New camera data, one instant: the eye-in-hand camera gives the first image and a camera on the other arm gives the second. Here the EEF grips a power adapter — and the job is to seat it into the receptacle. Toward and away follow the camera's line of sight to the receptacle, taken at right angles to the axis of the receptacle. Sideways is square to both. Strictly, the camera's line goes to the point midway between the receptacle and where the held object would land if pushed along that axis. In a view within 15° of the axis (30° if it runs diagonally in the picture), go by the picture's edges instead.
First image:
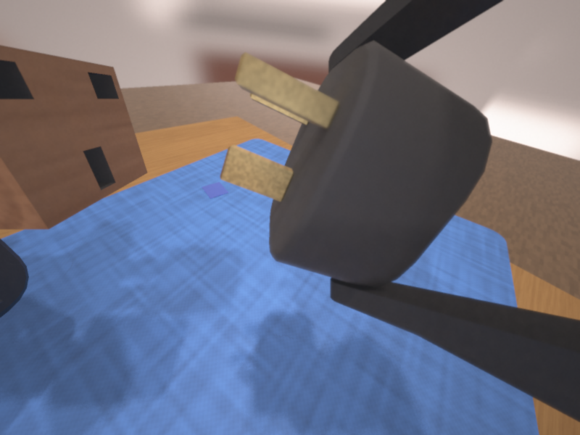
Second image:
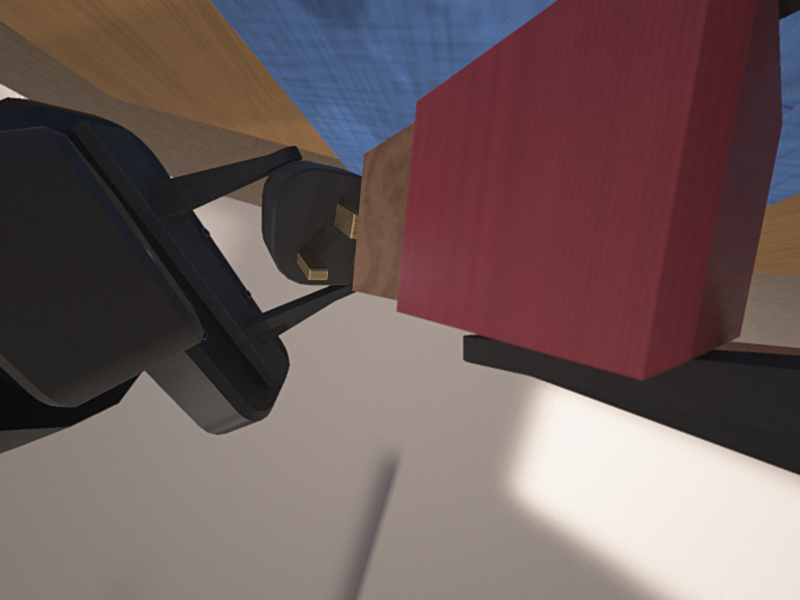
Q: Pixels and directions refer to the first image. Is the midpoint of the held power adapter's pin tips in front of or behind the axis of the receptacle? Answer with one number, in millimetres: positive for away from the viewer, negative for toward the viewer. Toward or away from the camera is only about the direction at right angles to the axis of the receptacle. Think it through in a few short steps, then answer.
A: The first image: leading end at [234, 129], receptacle at [86, 135]
The second image: leading end at [354, 249], receptacle at [419, 236]
Let g be the gap along the axis, d the offset away from the first image's camera, and s the offset downward in the first image
s ≈ -2.2 mm
In the first image it looks 24.3 mm out along the axis: 0.77 g + 0.64 d + 0.01 s = 24.3
In the second image it looks 22.1 mm out along the axis: 0.63 g - 0.77 d - 0.06 s = 22.1
Solving: g = 32.9 mm, d = -1.6 mm
=> -1.6
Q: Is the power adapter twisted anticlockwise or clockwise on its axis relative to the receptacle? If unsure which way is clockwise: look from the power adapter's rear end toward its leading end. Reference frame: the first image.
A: Clockwise
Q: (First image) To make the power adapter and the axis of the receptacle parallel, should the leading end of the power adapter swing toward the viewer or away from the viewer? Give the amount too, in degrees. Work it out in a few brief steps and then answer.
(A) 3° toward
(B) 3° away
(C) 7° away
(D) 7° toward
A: If it were straight, the power adapter would be seen about 79° from end-on
It's seen about 82° from end-on
Its rear end leans 82 - 79 = 3° away from the viewer, so its leading end points toward the viewer
=> B
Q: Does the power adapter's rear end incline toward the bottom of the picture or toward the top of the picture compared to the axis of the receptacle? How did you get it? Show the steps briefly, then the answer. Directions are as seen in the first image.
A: Leading end at [234, 129]
30 mm back along its center line: [349, 179]
If it were straight, that would be at [366, 134]
The difference has a component of 46.3 px toward the bottom of the picture
At about 4.29 px/mm, that's 46.3 / 4.29 = 10.8 mm
Its rear end leans asin(10.8 / 30) = 21° that way, so its leading end points toward the top of the picture
=> Down
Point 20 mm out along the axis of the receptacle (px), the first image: [179, 138]
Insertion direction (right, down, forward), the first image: [-1.00, -0.01, -0.07]
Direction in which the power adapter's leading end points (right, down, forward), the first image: [-0.92, -0.32, -0.24]
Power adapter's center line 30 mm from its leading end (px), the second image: [325, 224]
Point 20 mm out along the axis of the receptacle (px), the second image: [377, 240]
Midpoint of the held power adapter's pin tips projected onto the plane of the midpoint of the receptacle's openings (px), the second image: [414, 246]
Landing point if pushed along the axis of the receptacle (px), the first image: [76, 123]
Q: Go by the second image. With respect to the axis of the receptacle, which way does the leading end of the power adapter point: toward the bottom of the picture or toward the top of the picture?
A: Down
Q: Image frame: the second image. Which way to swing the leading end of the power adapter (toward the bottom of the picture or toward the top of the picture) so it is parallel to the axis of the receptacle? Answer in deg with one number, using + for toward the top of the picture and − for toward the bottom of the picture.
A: +21
